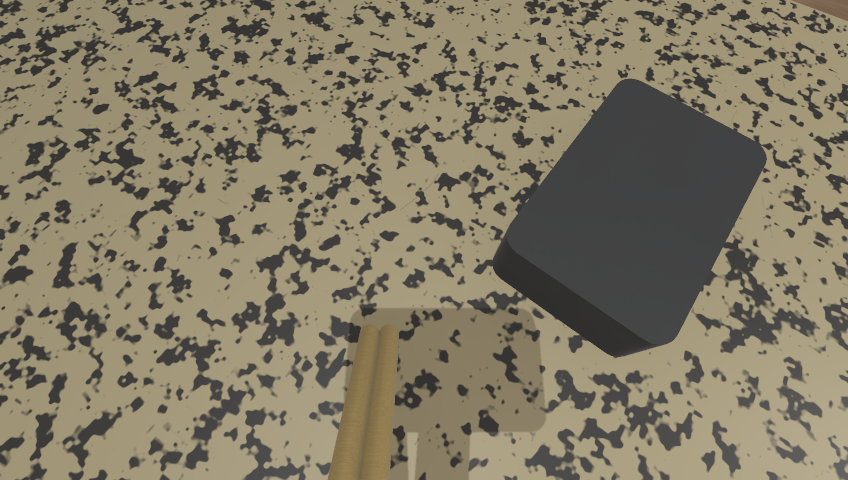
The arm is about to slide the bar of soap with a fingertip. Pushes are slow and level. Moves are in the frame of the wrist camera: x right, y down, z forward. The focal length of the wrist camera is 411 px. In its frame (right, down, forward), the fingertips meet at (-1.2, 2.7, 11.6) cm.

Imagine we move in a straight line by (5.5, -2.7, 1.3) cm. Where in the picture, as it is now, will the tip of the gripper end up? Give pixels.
(561, 240)

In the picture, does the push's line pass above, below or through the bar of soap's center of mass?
Through it

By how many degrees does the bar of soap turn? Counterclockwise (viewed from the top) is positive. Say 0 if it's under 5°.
0

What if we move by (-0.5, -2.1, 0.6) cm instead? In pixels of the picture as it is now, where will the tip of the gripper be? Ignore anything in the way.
(365, 258)

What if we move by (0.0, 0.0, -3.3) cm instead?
(362, 372)
